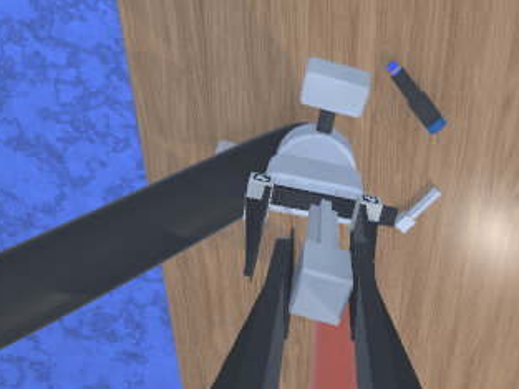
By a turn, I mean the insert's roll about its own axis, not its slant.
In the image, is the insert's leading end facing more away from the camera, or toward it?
Away
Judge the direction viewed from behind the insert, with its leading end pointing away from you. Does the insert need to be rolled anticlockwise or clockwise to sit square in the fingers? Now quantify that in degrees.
Anticlockwise, 16 deg
